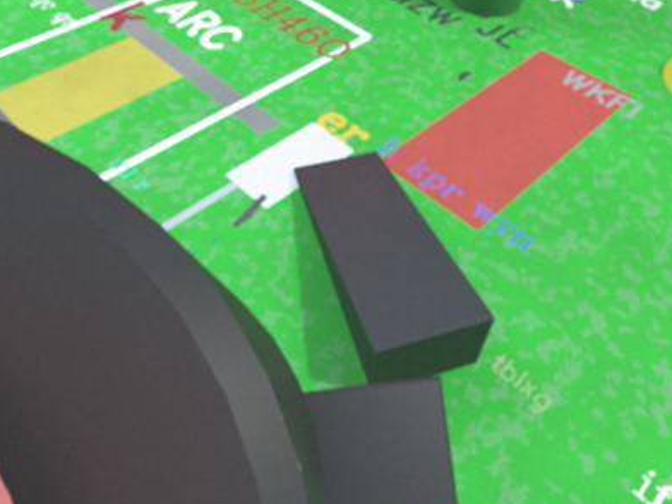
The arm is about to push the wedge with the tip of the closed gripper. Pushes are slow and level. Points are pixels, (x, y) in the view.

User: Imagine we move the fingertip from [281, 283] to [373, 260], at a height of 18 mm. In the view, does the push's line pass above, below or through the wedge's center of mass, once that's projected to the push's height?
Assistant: Through it

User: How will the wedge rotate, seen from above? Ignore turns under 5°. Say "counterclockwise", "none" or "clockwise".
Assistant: none
